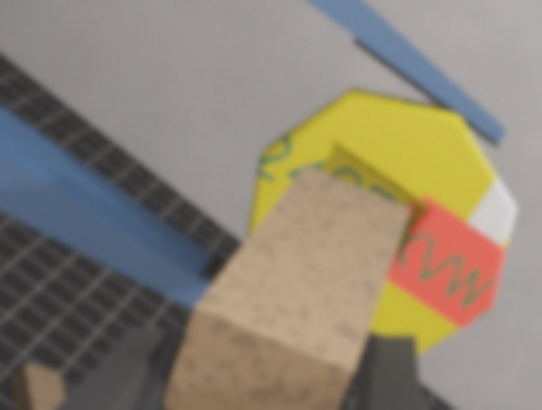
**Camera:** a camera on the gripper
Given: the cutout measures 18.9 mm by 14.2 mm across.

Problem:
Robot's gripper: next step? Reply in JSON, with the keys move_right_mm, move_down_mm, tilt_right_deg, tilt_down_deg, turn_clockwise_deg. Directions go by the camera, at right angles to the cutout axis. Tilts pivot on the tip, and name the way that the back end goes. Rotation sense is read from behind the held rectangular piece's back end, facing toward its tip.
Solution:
{"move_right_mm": 1.9, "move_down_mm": 0.3, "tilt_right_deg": 7, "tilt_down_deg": -6, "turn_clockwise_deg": 12}

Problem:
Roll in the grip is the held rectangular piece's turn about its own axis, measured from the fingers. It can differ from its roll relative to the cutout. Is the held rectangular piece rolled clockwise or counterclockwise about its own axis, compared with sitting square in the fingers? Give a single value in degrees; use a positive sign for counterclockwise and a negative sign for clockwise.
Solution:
-21.0
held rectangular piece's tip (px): [343, 224]
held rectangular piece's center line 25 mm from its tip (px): [317, 273]
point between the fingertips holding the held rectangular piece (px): [275, 344]
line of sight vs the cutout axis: 9.5°
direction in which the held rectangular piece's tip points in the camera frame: [0.09, -0.41, 0.91]
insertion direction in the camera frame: [-0.03, -0.32, 0.95]
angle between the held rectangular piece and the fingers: 6.9°
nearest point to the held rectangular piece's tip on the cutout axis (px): [355, 226]
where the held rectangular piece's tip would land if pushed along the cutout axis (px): [346, 211]
